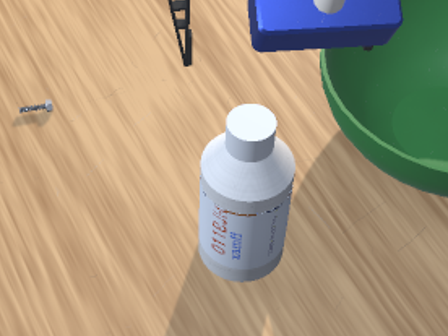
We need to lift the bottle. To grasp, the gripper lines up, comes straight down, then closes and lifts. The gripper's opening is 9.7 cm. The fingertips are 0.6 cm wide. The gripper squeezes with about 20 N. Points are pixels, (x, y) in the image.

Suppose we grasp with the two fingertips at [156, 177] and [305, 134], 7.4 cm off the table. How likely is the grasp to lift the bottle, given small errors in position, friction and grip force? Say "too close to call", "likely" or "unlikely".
too close to call
